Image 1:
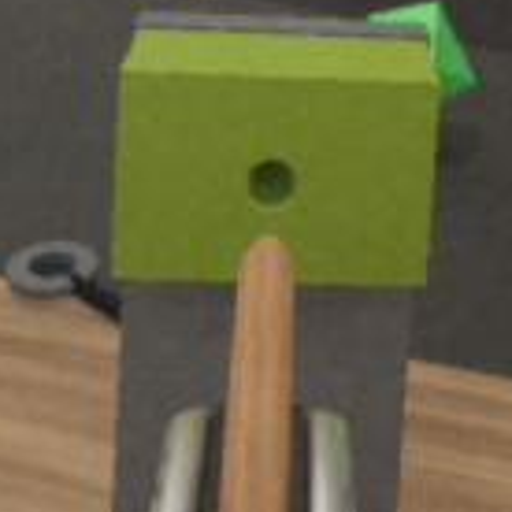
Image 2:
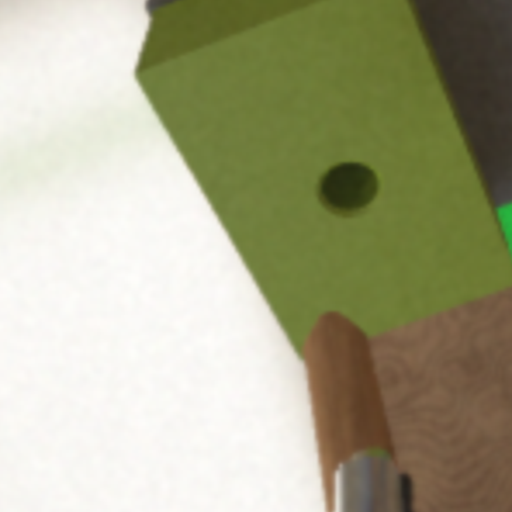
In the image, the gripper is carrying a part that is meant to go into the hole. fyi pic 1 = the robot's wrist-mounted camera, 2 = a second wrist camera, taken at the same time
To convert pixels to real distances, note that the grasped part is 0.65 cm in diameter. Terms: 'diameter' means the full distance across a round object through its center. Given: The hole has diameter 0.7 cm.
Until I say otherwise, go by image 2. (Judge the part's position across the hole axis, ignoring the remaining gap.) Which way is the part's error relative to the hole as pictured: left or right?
Left
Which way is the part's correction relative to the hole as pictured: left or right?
Right
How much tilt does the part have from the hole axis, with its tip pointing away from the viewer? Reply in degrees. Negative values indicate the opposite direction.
2
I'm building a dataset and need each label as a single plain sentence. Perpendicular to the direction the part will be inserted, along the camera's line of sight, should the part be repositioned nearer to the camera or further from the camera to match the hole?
It should be repositioned nearer to the camera.
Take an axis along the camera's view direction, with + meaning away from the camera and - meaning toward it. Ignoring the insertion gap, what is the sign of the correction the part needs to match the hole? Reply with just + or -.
-
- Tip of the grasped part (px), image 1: [268, 246]
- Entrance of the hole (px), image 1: [271, 185]
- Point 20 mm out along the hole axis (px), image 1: [266, 258]
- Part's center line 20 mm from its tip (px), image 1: [262, 361]
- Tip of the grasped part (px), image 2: [331, 323]
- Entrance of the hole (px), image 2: [350, 189]
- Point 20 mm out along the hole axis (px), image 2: [360, 292]
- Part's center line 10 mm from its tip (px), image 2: [344, 390]
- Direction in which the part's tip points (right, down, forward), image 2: [-0.19, -0.45, 0.87]
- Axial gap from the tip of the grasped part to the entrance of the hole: 23.3 mm
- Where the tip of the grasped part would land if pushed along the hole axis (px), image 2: [324, 198]
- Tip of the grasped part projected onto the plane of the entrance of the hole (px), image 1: [273, 163]
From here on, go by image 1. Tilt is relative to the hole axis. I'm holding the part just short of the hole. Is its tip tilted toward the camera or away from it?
Toward the camera.
